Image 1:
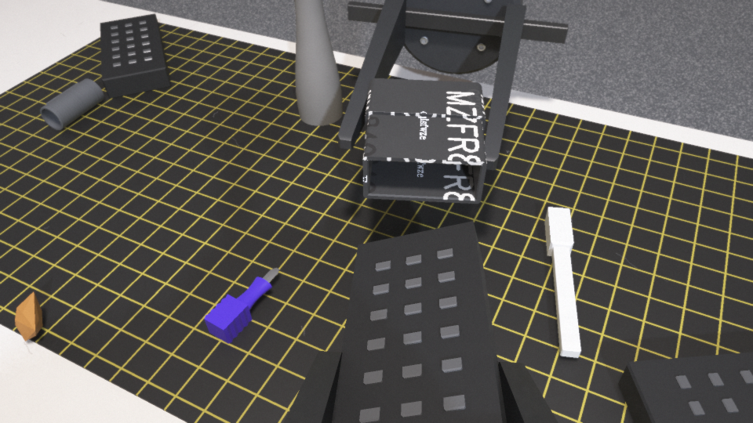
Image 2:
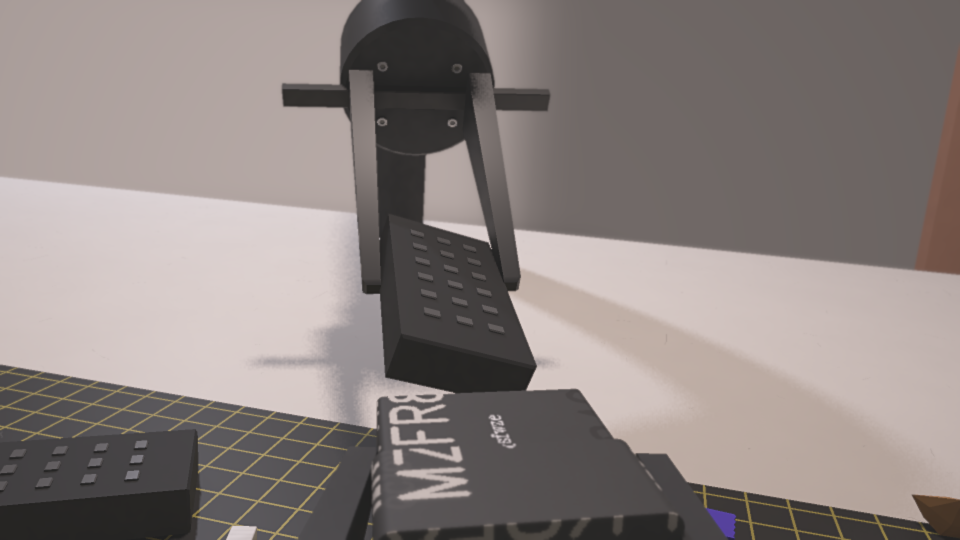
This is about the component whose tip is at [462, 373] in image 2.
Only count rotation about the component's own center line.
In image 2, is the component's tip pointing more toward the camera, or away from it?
toward

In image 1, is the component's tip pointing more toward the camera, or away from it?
away

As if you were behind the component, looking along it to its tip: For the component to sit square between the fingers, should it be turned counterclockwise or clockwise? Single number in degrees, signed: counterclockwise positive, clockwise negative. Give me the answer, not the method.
-17

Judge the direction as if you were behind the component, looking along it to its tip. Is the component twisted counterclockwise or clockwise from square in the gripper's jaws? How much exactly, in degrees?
17° counterclockwise

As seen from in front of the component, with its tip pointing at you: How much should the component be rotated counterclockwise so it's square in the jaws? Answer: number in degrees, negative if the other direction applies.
17

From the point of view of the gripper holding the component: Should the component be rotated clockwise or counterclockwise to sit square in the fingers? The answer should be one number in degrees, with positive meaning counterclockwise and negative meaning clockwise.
-17
